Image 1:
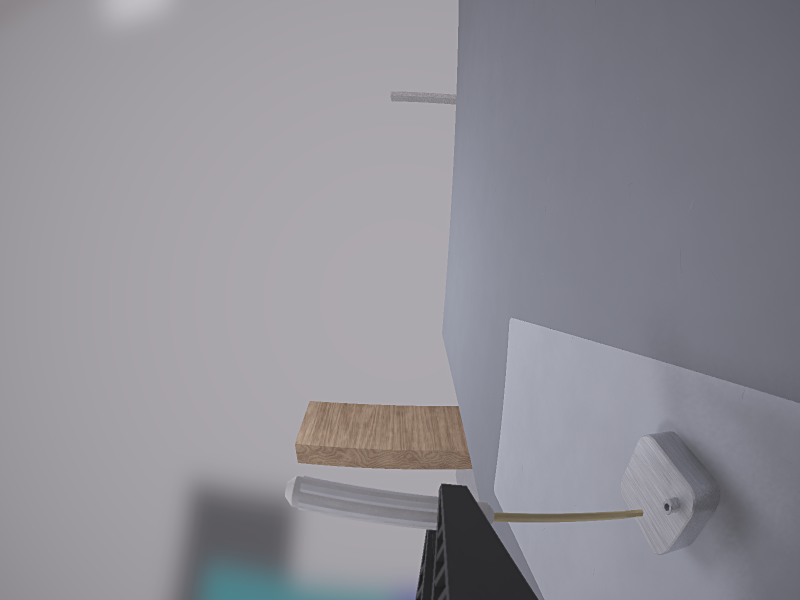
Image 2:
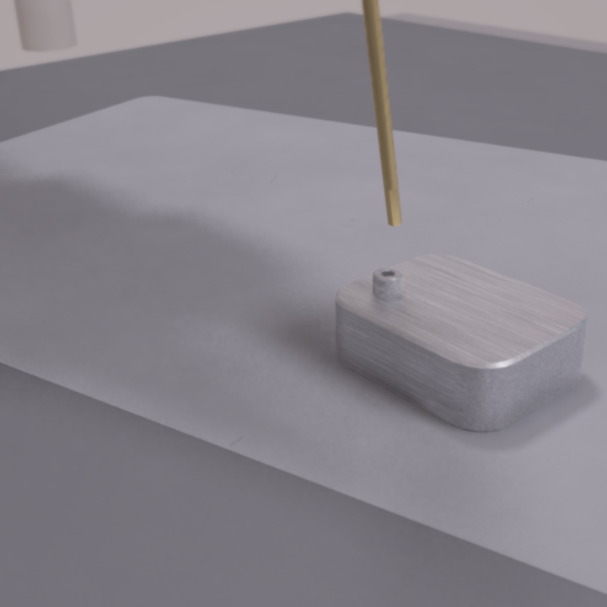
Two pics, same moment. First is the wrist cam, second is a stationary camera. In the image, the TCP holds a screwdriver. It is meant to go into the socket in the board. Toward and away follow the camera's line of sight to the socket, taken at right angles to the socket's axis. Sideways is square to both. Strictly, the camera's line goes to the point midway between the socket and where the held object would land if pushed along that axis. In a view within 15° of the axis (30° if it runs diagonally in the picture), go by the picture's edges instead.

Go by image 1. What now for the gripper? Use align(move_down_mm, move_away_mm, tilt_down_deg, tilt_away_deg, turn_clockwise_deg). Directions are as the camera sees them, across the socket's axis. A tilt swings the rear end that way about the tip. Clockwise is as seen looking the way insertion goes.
align(0.1, -1.7, 6, 7, 0)
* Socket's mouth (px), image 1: (666, 507)
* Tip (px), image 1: (641, 513)
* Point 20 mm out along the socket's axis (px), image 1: (630, 515)
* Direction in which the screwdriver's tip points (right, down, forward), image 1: [0.98, 0.19, 0.06]
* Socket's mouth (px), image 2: (387, 273)
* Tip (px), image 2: (395, 223)
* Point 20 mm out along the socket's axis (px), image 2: (388, 197)
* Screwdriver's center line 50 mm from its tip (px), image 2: (372, 18)
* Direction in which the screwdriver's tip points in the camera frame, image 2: [0.15, 0.83, 0.53]
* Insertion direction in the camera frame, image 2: [0.03, 0.90, 0.44]
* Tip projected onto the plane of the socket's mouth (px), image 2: (394, 272)
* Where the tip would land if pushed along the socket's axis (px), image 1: (664, 507)

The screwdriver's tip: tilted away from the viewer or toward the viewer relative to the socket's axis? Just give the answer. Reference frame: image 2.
Away

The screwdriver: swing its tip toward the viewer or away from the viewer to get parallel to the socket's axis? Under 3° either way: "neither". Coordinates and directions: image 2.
Toward

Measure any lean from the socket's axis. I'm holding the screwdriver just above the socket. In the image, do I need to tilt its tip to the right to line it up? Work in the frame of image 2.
No

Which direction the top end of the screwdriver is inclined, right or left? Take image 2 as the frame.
It is inclined to the left.
